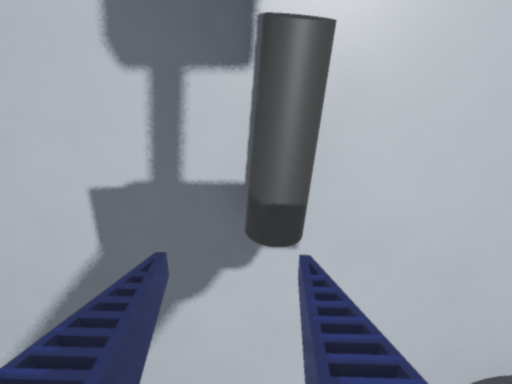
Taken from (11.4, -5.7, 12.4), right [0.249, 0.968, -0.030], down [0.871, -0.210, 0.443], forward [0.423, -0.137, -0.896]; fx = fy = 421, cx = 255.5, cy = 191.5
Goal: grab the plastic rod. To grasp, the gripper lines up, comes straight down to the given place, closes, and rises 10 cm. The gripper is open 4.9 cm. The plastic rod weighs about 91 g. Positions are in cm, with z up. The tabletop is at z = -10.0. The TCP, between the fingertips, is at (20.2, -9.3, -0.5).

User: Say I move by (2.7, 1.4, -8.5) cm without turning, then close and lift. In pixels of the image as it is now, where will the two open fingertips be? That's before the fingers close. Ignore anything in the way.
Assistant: (238, 208) and (322, 210)

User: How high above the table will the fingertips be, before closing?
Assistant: 1.0 cm

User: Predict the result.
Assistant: It's held firmly, and lifts cleanly.

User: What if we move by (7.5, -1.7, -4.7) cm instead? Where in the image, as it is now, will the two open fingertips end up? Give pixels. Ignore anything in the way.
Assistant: (202, 327) and (290, 329)

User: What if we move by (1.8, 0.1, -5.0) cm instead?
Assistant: (202, 232) and (300, 234)
